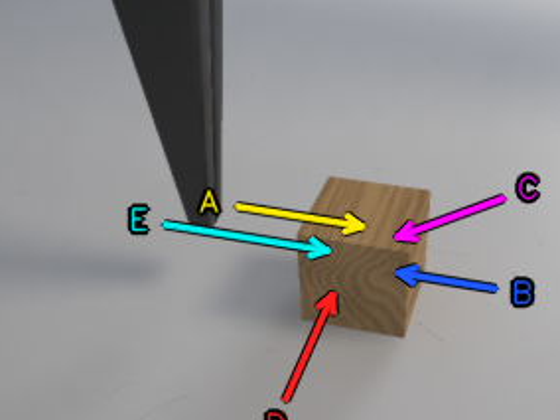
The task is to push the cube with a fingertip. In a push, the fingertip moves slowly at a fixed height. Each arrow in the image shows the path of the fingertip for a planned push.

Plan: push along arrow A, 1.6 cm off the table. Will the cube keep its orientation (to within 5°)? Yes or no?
No
